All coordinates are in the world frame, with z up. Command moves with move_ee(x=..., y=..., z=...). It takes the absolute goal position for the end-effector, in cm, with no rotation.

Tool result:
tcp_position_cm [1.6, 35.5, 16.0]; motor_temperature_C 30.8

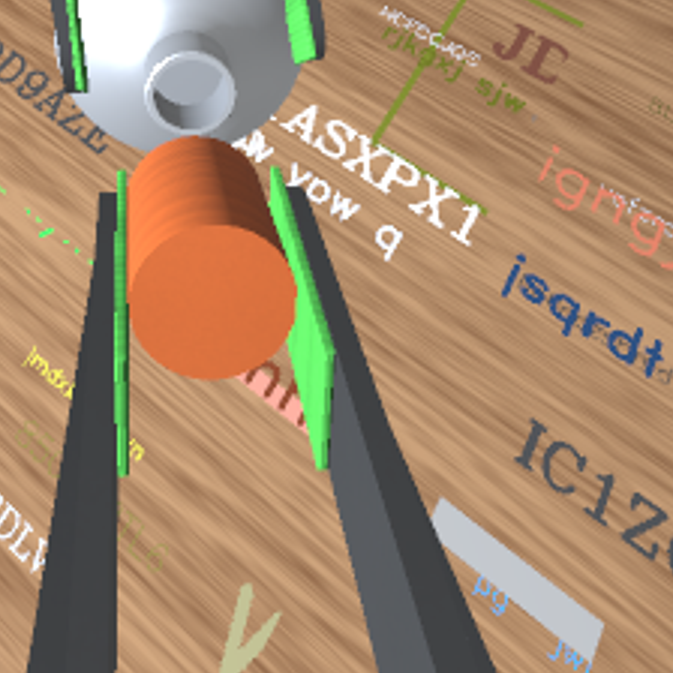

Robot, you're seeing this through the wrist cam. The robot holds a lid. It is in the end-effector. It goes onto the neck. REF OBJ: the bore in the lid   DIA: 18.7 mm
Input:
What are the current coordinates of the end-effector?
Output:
[1.6, 35.5, 16.0]

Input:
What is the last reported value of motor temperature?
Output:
30.8 C
